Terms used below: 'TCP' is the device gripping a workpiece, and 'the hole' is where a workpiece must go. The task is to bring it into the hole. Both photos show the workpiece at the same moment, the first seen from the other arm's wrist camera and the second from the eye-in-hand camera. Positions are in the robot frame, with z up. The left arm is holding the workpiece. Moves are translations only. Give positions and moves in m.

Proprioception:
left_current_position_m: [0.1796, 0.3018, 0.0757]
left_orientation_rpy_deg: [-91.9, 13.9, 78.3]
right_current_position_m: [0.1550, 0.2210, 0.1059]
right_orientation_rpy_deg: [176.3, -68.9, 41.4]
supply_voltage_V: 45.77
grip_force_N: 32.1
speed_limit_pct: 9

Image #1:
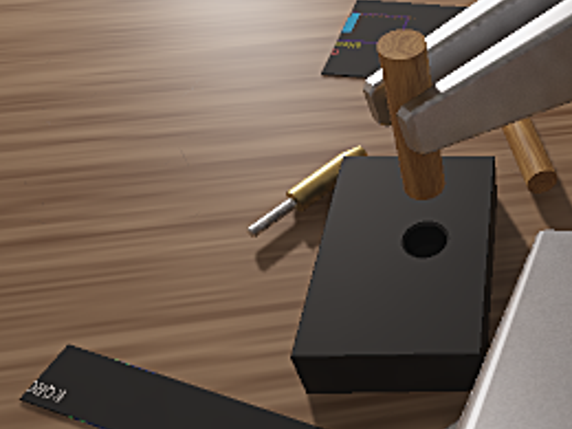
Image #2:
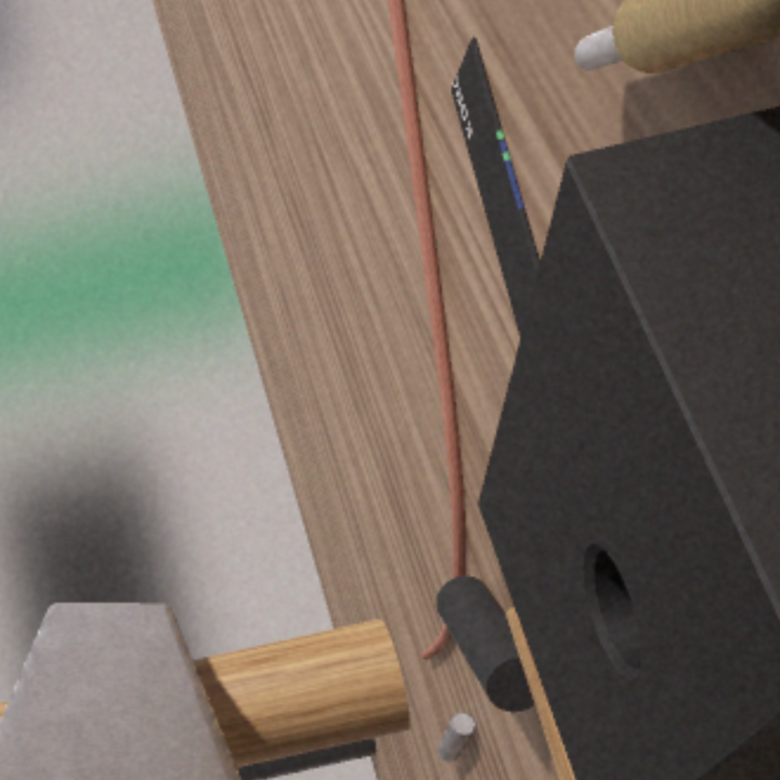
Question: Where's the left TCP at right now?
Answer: [0.1796, 0.3018, 0.0757]
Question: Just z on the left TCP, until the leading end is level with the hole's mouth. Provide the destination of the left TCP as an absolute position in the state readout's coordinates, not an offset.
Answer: [0.1796, 0.3018, 0.0518]
